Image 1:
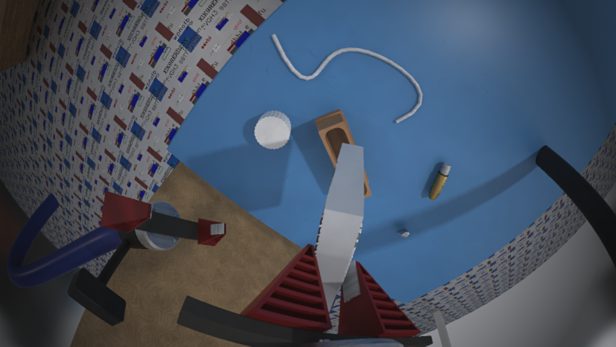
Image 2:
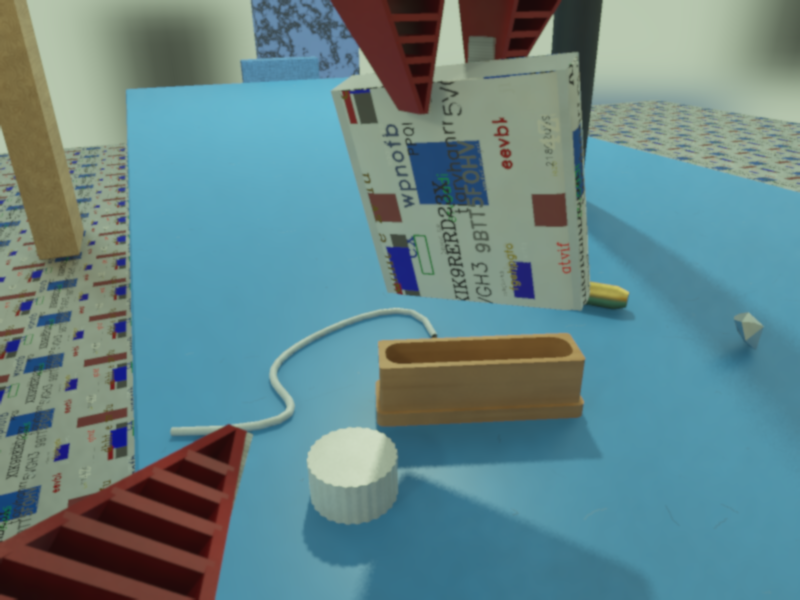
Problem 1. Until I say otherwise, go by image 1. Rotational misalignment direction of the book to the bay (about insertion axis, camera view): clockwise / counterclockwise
clockwise
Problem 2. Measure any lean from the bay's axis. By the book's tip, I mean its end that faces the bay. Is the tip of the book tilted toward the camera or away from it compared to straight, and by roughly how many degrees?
Away from the camera, 11°
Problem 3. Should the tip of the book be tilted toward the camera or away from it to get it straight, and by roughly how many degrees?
Toward the camera, 11°
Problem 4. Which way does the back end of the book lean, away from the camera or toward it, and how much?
Toward the camera, 11 degrees.
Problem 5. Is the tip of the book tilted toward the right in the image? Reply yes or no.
yes
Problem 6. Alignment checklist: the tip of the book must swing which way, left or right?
left
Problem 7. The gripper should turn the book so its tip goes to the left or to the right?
So the tip goes to the left.
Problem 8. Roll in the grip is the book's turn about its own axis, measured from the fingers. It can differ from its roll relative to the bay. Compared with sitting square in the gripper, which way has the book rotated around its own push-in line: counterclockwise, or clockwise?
It has rotated counterclockwise, by 27 degrees.
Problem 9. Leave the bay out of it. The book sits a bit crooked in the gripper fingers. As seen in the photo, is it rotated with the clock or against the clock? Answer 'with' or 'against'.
against
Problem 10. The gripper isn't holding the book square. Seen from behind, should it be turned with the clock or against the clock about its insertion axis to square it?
It should be turned with the clock.
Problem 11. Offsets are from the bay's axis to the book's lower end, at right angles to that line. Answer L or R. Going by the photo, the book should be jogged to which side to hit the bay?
R
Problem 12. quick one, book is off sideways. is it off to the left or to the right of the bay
to the left
